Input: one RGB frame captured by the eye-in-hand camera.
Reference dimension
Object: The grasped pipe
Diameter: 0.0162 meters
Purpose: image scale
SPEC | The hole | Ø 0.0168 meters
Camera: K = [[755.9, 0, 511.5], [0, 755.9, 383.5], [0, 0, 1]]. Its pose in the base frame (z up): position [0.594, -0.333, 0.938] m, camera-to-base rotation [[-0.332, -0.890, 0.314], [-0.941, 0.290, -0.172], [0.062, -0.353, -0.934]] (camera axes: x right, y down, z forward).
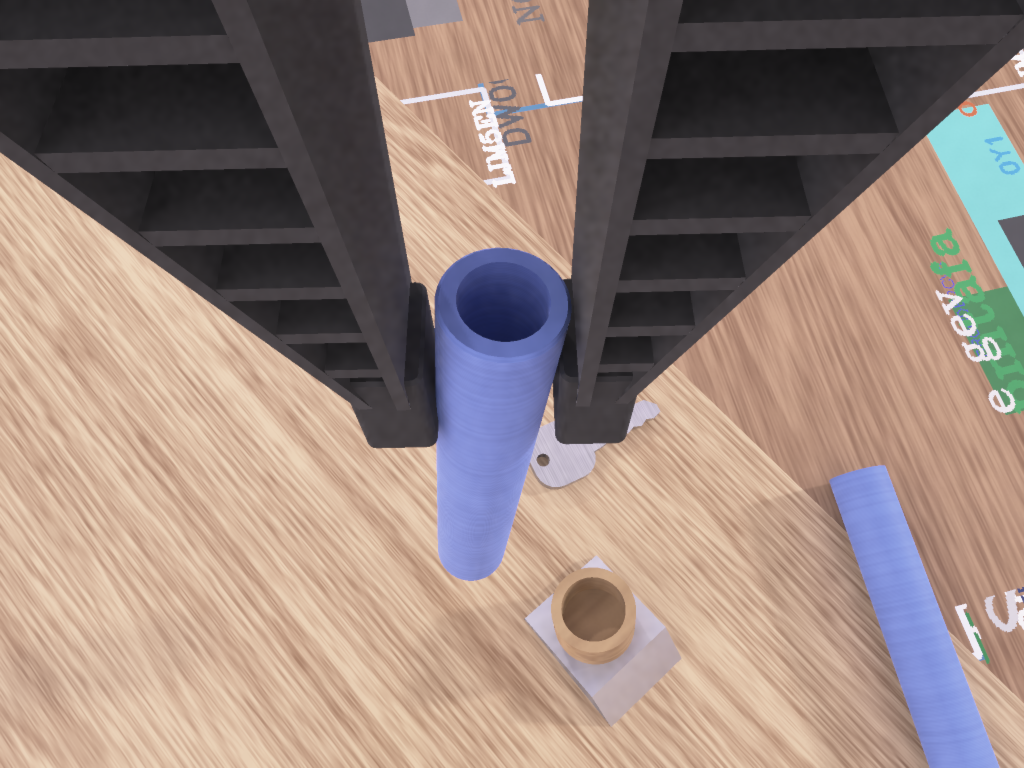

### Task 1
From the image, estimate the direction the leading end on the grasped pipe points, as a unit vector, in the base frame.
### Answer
[-0.10, 0.06, -0.99]
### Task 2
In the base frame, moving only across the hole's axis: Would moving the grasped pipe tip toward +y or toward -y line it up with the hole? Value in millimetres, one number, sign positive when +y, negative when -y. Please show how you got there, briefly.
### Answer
Move to the right ≈ 25.6 mm, along [-0.08, -0.99, 0.12]
Move away from the viewer ≈ -15.6 mm, along [0.97, -0.10, -0.24]
y: 25.6 × -0.99 + -15.6 × -0.1 = -23.8 mm
Answer: -23.8
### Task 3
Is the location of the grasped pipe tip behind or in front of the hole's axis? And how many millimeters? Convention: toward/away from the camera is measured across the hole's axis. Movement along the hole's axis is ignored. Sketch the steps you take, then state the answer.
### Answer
Leading end at (471, 547), hole at (593, 608)
Gap along the axis ≈ 24.4 mm
Pushed straight in, it lands at (485, 579)
Its miss has a component of 57.9 px away from the viewer
Scale that way ≈ 3.72 px/mm
Offset = 57.9 / 3.72 = 15.6 mm
Answer: 15.6 mm behind
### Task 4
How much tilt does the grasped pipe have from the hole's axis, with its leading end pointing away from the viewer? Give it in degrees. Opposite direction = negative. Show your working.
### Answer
Leading end at (471, 547)
50 mm back along its center line: (480, 475)
If it were straight, that would be at (429, 453)
The difference has a component of 31.0 px toward the viewer
At about 4.74 px/mm, that's 31.0 / 4.74 = 6.5 mm
Its rear end leans asin(6.5 / 50) = 7° that way, so its leading end points away from the viewer
Answer: 7
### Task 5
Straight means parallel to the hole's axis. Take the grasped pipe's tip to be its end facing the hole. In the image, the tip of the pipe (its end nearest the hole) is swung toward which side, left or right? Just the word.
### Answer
left
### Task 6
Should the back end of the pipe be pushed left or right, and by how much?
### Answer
Left, 10°
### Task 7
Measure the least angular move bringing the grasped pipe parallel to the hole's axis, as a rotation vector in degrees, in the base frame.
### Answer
[-9, 8, 1]
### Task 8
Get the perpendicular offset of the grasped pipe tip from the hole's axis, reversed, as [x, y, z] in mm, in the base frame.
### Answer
[-17.0, -23.8, 6.7]
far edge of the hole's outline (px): (583, 578)
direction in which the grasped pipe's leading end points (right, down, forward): [-0.08, 0.46, 0.88]
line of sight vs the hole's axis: 16 deg
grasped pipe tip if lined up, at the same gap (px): (591, 579)
